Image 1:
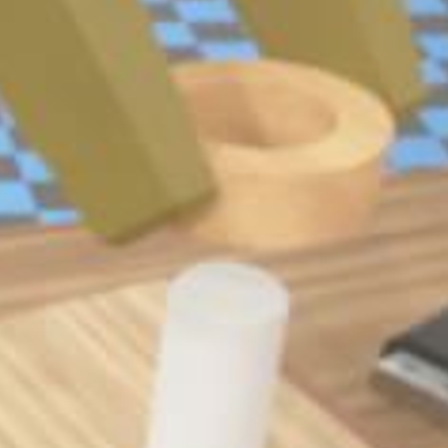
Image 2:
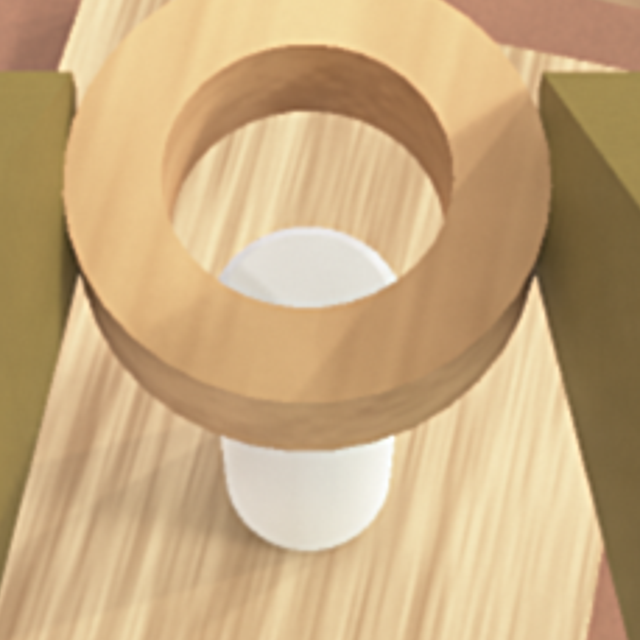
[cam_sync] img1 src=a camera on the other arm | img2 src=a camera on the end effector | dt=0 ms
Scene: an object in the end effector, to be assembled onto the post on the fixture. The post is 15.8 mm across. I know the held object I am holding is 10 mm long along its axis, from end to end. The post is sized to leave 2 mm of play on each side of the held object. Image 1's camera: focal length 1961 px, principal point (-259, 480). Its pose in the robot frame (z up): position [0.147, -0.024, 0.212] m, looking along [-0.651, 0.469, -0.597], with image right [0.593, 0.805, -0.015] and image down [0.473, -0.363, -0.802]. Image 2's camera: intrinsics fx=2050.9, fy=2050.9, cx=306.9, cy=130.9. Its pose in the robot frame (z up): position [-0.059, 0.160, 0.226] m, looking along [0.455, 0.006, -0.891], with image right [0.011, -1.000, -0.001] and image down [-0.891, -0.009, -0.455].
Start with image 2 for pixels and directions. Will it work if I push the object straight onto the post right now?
Yes. It's lined up and straight, so guide it straight on.
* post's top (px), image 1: (230, 287)
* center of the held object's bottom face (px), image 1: (245, 186)
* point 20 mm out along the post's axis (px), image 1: (251, 153)
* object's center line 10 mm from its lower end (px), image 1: (256, 116)
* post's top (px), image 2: (307, 312)
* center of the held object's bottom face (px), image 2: (307, 233)
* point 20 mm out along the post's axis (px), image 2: (306, 205)
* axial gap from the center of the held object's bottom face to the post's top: 15.2 mm
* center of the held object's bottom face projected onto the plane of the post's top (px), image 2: (307, 312)
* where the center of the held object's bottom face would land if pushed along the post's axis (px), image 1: (229, 287)
